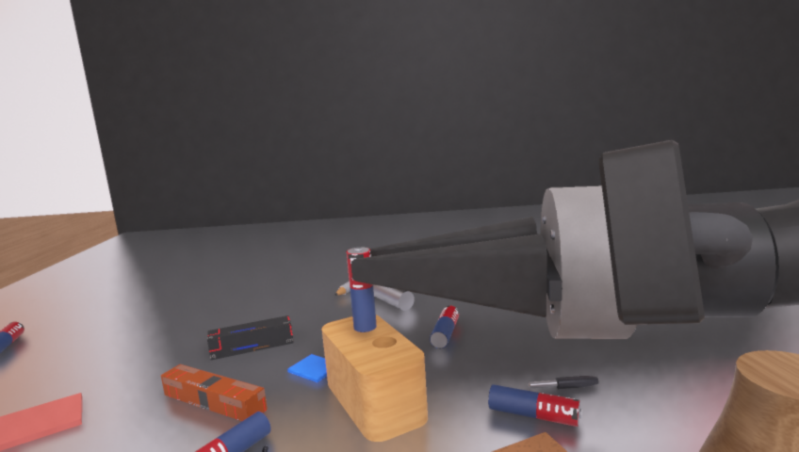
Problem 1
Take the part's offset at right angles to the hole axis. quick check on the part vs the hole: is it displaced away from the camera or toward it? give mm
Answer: away from the camera, 7.8 mm

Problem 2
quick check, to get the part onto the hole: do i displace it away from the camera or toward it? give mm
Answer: toward the camera, 7.8 mm

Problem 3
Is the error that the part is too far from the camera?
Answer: Yes

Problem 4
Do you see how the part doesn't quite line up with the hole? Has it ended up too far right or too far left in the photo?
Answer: It's ended up too far left.

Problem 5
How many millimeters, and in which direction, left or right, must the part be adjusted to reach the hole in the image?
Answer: 11.0 mm, right
